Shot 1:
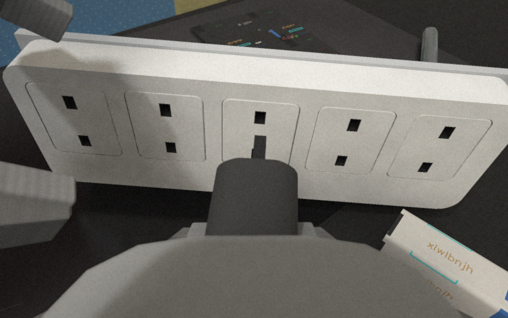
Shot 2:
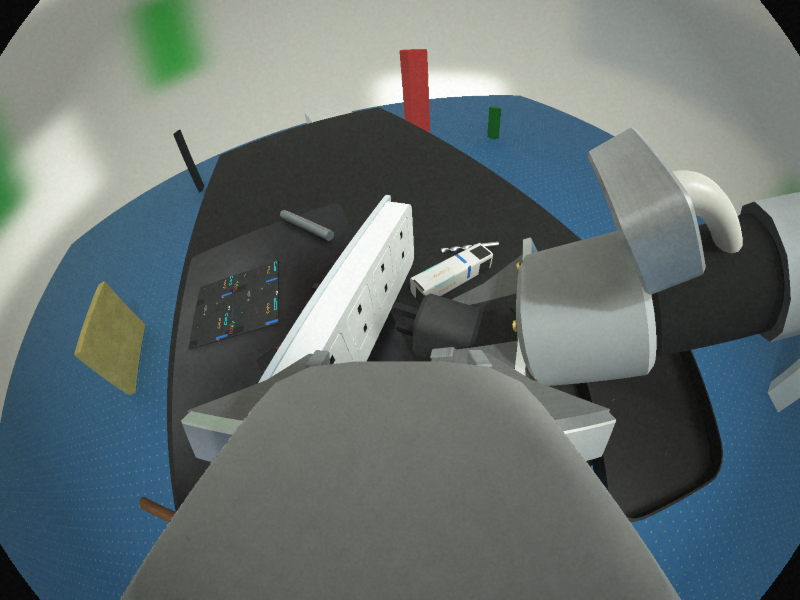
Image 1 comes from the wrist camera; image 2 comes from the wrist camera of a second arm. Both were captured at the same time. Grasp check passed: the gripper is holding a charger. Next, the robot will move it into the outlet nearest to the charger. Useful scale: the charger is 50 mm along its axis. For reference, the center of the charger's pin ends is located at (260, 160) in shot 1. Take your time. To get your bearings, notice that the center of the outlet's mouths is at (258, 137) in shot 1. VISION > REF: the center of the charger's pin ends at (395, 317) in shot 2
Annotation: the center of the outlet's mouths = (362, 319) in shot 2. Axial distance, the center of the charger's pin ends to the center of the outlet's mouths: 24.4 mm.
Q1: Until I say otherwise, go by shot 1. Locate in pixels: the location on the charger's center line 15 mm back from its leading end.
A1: (257, 194)

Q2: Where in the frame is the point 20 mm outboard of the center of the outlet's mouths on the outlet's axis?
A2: (256, 171)

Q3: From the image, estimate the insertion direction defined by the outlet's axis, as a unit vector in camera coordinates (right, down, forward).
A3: [0.05, -0.73, 0.68]

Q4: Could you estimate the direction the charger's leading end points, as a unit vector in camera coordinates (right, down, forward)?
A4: [0.08, -0.78, 0.62]

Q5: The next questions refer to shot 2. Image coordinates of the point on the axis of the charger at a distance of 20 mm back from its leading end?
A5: (426, 327)

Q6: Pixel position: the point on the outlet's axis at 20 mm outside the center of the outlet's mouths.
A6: (390, 326)

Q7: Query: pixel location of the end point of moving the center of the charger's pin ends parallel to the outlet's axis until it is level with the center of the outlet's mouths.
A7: (360, 307)

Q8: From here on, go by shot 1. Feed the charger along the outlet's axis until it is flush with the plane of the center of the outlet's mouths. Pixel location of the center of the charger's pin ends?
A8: (262, 117)

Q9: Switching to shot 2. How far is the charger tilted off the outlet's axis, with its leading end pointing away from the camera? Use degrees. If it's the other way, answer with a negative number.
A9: -3

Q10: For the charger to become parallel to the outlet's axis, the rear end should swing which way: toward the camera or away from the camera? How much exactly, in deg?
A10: 3° toward

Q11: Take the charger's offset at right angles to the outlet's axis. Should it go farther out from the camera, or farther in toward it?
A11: Farther out from the camera, 9.2 mm.

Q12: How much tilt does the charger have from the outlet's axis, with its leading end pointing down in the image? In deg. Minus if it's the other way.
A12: -4

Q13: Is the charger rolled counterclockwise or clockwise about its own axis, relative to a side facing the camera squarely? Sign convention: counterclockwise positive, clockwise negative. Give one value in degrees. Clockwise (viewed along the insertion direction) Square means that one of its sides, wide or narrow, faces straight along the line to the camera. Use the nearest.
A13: -29

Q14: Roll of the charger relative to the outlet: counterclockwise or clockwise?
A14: Counterclockwise

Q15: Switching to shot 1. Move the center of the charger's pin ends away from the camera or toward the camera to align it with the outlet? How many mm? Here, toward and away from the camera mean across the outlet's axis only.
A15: 11.4 mm away
